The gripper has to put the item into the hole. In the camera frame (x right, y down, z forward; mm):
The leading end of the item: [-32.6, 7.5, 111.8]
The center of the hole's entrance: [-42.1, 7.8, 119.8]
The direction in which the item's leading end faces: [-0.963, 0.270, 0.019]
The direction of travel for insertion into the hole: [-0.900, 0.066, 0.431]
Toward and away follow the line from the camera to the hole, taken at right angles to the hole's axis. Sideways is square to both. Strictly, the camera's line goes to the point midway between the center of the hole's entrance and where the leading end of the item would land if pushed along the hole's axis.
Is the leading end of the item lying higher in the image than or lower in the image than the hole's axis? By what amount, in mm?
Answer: Lower, 0.6 mm
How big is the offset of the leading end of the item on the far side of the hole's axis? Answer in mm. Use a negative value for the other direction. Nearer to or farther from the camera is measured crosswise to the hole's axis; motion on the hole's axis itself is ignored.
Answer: -3.2
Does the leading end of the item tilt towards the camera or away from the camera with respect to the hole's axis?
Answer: Towards
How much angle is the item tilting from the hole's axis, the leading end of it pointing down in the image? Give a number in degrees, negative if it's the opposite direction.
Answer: 13
